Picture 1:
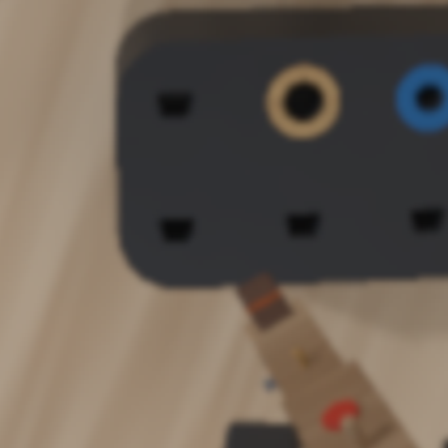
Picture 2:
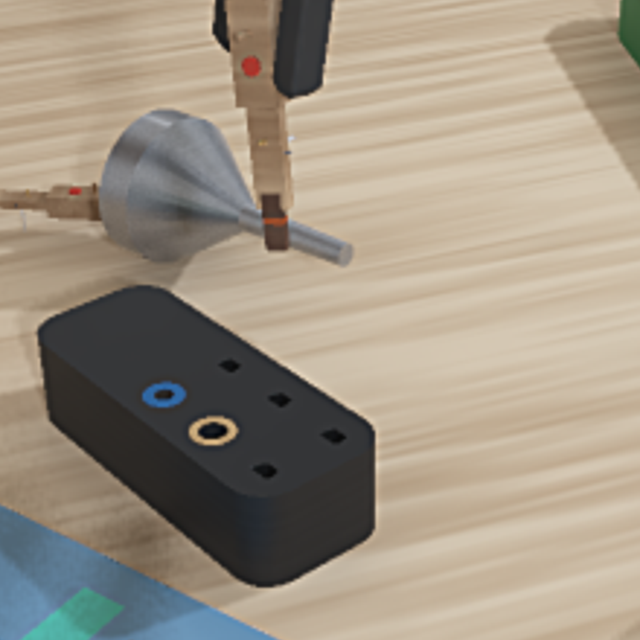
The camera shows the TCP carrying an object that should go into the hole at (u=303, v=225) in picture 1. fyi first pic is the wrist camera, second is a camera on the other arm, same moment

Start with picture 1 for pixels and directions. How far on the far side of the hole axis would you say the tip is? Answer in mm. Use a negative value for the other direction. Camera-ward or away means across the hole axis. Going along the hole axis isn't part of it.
-8.9
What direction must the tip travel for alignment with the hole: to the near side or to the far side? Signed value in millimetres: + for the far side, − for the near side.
8.9
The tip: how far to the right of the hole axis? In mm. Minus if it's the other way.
-7.5
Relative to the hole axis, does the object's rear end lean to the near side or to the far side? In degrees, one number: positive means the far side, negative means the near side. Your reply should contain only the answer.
6
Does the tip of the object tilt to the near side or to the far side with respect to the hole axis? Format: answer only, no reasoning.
near side
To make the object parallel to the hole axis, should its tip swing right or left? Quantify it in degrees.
9 degrees right
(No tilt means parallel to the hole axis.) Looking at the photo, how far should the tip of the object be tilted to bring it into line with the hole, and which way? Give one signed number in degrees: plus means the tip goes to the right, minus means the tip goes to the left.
9°
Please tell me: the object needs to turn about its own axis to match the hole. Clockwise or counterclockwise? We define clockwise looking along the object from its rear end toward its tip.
clockwise
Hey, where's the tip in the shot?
[255, 290]
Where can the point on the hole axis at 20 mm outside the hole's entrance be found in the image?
[322, 278]
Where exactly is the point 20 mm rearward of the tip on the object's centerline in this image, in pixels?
[310, 375]
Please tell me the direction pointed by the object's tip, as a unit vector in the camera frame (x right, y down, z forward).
[-0.30, -0.23, 0.93]
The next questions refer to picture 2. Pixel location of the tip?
[279, 249]
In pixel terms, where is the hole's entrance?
[280, 399]
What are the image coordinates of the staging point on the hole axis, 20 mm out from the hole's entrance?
[276, 312]
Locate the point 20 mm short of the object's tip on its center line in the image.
[268, 139]
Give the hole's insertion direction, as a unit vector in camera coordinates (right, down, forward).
[0.04, 0.86, 0.52]
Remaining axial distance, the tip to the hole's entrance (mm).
40.0 mm
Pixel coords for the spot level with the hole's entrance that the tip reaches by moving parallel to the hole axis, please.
[285, 433]
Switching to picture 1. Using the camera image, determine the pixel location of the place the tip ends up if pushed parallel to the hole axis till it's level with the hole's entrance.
[228, 180]
